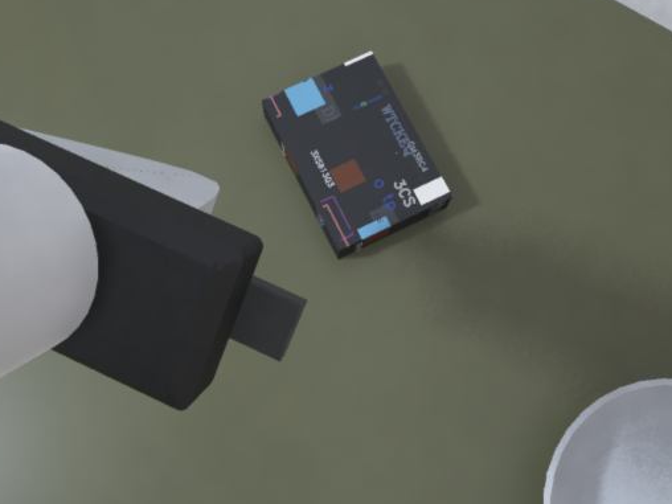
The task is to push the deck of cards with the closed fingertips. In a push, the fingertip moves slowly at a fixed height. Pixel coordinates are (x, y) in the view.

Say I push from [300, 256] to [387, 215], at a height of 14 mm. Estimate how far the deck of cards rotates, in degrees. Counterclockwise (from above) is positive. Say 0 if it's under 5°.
29
